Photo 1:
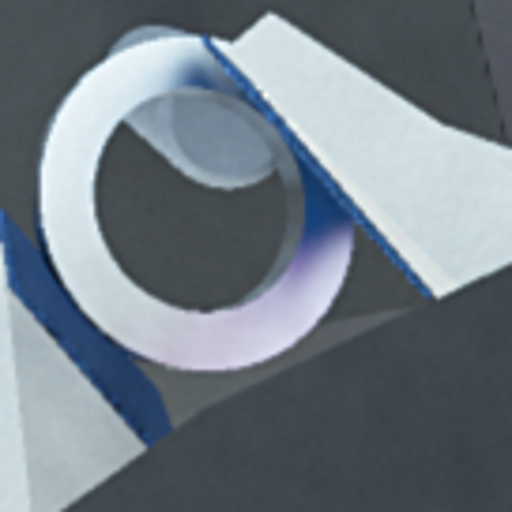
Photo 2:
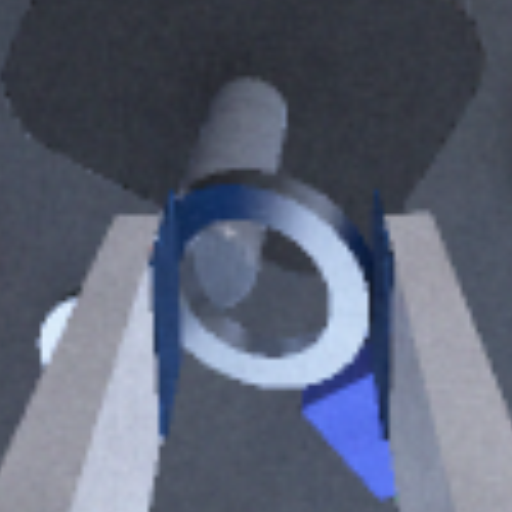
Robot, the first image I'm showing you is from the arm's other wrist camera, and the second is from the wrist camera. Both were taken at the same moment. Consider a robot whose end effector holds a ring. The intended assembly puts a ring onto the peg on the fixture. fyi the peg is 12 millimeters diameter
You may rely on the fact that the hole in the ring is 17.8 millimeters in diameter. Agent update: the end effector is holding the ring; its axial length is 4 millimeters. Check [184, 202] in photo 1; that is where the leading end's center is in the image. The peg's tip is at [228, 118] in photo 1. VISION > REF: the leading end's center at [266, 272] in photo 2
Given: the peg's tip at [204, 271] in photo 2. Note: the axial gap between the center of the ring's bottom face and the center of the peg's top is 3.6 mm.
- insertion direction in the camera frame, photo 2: [0.06, -0.32, 0.95]

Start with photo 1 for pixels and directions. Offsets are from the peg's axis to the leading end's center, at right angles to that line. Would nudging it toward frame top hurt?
No

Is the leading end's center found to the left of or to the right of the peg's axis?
left

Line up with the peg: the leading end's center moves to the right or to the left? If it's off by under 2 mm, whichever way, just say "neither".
right
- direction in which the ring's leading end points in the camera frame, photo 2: [0.32, -0.36, 0.88]
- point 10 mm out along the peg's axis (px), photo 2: [192, 315]
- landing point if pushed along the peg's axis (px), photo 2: [269, 257]

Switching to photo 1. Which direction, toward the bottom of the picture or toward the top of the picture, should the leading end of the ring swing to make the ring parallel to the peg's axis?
up

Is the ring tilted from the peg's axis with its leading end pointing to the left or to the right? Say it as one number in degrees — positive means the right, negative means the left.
-9.5

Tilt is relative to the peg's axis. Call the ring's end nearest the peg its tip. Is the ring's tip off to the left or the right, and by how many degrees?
The left, 9.5°
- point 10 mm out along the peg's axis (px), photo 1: [249, 130]
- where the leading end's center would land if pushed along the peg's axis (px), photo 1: [178, 196]

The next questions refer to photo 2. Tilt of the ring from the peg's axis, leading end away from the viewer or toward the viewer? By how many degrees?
toward, 7.0 degrees

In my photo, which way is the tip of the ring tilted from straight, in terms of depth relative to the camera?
Toward the camera
